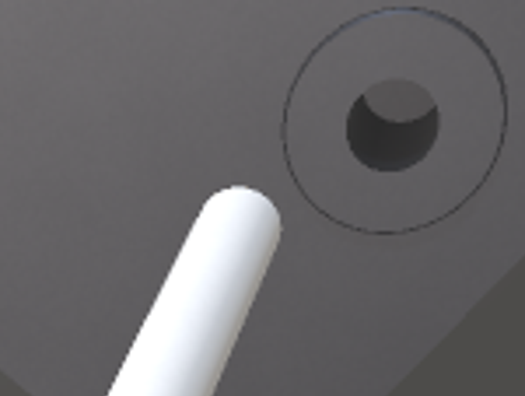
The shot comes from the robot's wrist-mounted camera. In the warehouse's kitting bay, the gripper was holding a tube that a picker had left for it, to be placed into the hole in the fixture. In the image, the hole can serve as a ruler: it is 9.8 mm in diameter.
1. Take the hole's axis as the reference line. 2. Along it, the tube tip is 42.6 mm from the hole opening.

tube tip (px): [239, 227]
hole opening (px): [392, 126]
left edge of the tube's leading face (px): [198, 222]
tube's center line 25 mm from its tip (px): [175, 362]
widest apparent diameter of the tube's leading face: 83 px
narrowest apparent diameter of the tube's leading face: 77 px
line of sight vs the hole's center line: 12 deg
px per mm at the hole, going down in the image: 9.6
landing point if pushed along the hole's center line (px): [287, 123]
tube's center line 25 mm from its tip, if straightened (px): [200, 311]
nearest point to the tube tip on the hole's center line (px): [365, 233]
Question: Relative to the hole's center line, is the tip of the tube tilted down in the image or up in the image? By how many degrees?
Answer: up, 11 deg
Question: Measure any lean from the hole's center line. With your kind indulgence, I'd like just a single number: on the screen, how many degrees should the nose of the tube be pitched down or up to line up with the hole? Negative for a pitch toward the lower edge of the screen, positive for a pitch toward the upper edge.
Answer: -11°
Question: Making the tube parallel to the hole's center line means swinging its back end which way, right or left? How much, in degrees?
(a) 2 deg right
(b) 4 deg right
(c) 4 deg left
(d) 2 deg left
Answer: b
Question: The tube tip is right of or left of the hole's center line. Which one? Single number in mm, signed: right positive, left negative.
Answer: -11.2
